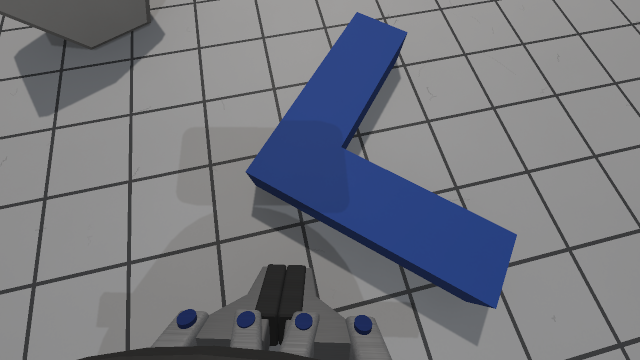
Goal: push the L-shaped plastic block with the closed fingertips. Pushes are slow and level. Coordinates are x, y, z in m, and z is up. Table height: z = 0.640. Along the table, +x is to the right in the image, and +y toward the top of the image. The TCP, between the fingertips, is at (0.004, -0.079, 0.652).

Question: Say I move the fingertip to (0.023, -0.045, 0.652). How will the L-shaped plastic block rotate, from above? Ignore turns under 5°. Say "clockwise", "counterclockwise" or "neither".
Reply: neither

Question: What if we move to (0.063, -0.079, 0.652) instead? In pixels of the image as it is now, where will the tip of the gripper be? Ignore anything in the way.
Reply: (454, 278)

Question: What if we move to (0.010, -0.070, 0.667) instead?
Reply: (303, 250)
